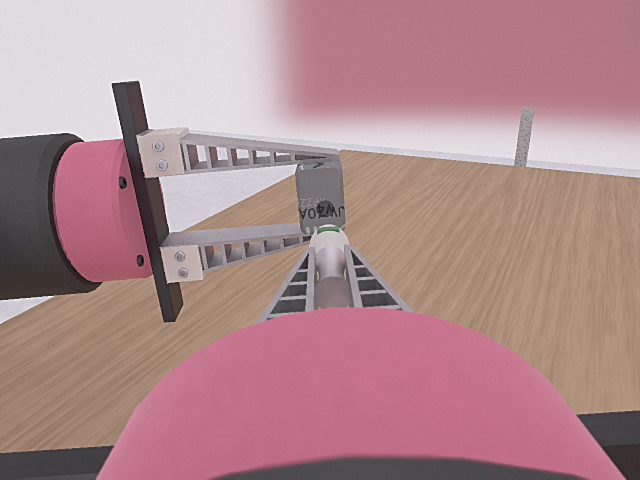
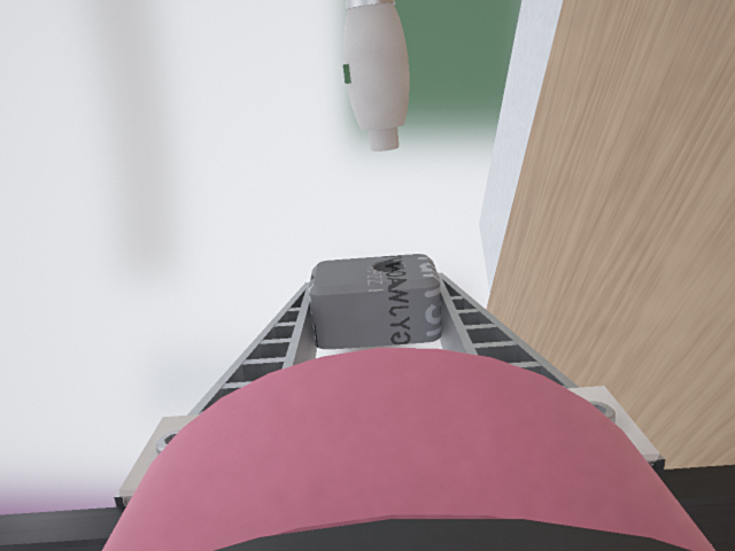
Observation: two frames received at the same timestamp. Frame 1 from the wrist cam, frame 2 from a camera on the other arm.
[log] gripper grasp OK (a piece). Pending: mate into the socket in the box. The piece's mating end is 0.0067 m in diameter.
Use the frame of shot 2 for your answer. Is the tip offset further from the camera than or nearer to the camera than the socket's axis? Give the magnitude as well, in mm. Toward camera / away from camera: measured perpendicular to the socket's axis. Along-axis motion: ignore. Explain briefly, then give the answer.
Shot 2: tip at (384, 148), socket at (388, 265)
Shot 1: tip at (328, 233), socket at (325, 209)
Let g be the gap along the axis, d the offset away from shot 2's camera, and s the offset to the right in shot 2
s ≈ 0.7 mm
In shot 2 it looks 27.0 mm out along the axis: 0.93 g + 0.36 d = 27.0
In shot 1 it looks 1.4 mm across the axis (right is positive): 1.0 d + 0.06 s = 1.4
Solving: g = 28.5 mm, d = 1.4 mm
Answer: 1.4 mm further

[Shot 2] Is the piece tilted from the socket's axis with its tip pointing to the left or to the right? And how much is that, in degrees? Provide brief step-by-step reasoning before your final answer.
Tip at (384, 148)
20 mm back along its center line: (375, 56)
If it were straight, that would be at (379, 56)
The difference has a component of 3.7 px to the left
At about 4.59 px/mm, that's 3.7 / 4.59 = 0.8 mm
Its back end leans asin(0.8 / 20) = 2° that way, so its tip points to the right
Answer: 2° right
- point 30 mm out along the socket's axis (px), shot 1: (324, 233)
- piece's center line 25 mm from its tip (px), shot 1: (330, 256)
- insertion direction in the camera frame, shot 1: [0.02, -0.35, 0.93]
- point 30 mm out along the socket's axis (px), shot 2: (381, 143)
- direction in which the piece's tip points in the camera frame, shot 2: [0.11, 0.93, 0.36]
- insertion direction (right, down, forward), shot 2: [0.07, 0.92, 0.38]
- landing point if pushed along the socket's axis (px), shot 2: (391, 263)
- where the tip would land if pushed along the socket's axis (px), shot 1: (328, 210)
